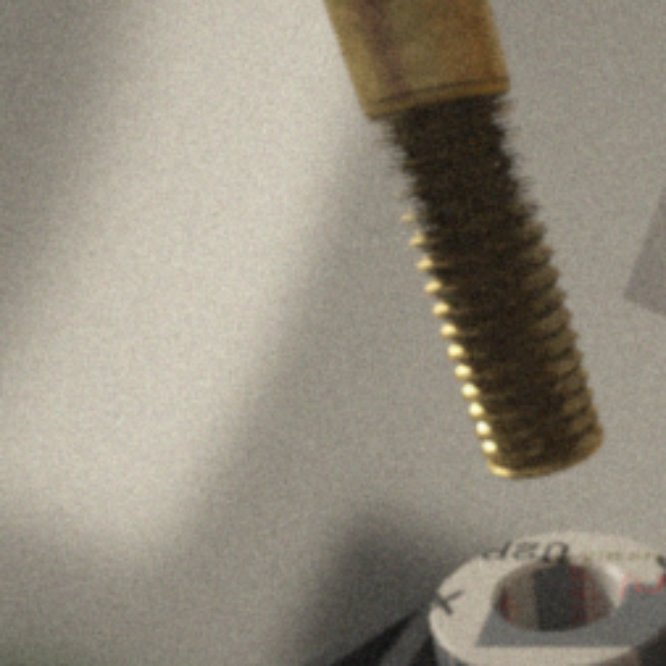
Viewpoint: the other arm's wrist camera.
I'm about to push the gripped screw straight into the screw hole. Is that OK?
No. Tilt the gripped screw's tail end 11° to the right, pivoting on its leading end. Then guide it straight in.
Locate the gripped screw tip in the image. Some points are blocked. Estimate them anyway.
[547, 452]
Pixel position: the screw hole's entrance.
[560, 590]
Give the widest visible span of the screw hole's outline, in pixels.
124 px
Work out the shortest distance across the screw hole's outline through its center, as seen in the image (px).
67 px
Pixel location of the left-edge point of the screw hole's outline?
[498, 597]
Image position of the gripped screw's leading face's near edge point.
[549, 476]
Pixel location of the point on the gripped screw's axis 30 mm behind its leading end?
[443, 115]
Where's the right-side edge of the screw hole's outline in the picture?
[621, 583]
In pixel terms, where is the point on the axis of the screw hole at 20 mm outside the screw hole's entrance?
[545, 412]
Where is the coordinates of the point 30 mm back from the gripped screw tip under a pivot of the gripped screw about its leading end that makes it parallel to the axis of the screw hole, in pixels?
[517, 109]
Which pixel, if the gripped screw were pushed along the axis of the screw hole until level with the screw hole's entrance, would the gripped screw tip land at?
[559, 588]
